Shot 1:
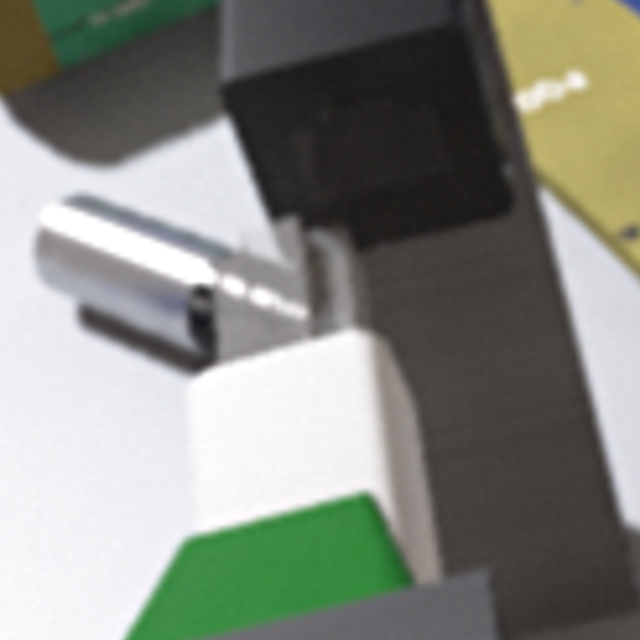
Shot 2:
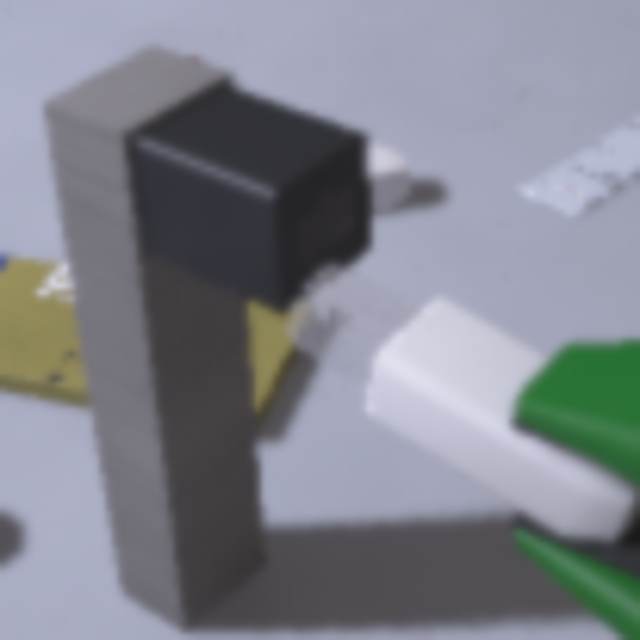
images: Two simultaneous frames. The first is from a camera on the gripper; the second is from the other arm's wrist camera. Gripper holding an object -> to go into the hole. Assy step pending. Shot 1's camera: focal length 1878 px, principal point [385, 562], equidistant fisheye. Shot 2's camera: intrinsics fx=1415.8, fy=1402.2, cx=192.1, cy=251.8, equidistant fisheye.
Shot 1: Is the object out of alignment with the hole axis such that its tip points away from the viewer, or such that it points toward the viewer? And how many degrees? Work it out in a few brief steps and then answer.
Tip at [288, 264]
20 mm back along its center line: [308, 444]
If it were straight, that would be at [292, 418]
The difference has a component of 29.2 px away from the viewer
At about 9.34 px/mm, that's 29.2 / 9.34 = 3.1 mm
Its rear end leans asin(3.1 / 20) = 9° that way, so its tip points toward the viewer
Answer: toward, 9°
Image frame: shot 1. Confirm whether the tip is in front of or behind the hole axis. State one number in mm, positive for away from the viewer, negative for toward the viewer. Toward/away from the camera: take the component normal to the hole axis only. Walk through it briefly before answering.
Shot 1: tip at [288, 264], hole at [371, 152]
Shot 2: tip at [316, 302], hole at [327, 225]
Let g be the gap along the axis, d the offset away from shot 1's camera, and s the offset to the right in shot 1
s ≈ -7.7 mm
In shot 1 it looks 9.1 mm out along the axis: 0.56 g + 0.83 d + 0.04 s = 9.1
In shot 2 it looks 2.6 mm out along the axis: 0.85 g + 0.24 d + 0.47 s = 2.6
Solving: g = 5.1 mm, d = 7.9 mm
Answer: 7.9
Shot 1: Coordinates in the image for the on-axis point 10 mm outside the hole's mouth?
[377, 219]
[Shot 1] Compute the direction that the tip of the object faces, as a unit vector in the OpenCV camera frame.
[-0.11, -0.82, 0.57]
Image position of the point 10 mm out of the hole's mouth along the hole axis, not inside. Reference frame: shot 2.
[384, 248]
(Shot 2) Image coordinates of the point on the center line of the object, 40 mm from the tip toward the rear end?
[563, 449]
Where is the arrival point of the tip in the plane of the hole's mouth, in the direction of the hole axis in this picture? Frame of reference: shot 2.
[286, 288]
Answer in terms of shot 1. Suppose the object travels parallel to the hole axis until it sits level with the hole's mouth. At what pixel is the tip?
[287, 229]
